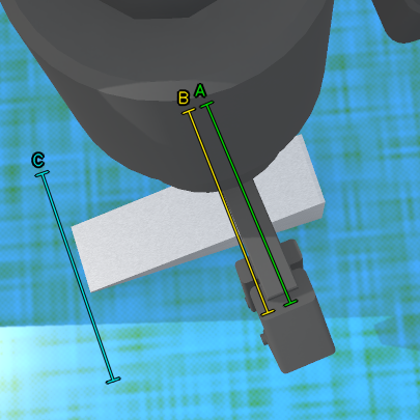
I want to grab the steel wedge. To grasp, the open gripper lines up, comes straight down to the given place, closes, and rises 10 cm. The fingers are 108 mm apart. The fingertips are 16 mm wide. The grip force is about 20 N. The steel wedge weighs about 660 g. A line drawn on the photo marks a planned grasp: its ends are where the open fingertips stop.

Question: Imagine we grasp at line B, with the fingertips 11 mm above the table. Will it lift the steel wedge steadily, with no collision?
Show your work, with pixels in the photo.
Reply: Open fingertips: (188, 111) and (267, 312)
Way in: clear.
The fingers overlap it by 17 mm from their tips.
Width at the pads: 34 mm
Once gripped, the pads press on it head-on.
Weight: about 660 g
Center of mass: (228, 207), 1 mm horizontally from the middle of where it's gripped
The pads can hold that.
Answer: Yes.
